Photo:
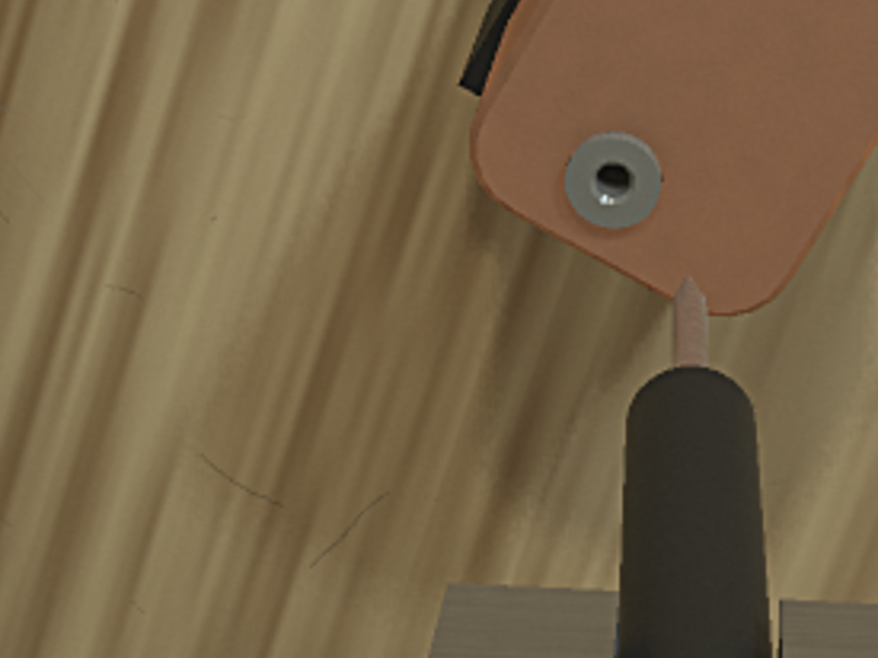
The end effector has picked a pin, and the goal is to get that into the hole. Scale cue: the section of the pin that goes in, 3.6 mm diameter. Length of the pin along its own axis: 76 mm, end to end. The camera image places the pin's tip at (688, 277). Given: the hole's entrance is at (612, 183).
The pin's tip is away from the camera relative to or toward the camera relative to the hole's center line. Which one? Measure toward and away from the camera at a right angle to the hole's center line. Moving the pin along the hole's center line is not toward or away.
Toward
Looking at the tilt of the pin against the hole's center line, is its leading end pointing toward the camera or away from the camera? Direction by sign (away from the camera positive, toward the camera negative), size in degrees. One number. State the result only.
2
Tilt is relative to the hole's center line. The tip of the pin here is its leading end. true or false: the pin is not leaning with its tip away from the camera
false
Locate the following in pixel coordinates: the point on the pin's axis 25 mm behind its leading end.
(690, 411)
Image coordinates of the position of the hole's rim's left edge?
(594, 180)
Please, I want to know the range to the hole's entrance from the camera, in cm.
25.1 cm
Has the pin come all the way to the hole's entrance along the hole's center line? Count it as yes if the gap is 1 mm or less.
No
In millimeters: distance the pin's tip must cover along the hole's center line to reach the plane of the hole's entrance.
27.4 mm
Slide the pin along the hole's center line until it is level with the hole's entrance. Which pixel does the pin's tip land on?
(700, 158)
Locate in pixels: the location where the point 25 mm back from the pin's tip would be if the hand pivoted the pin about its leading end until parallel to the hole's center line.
(675, 416)
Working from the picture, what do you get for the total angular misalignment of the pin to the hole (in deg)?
4
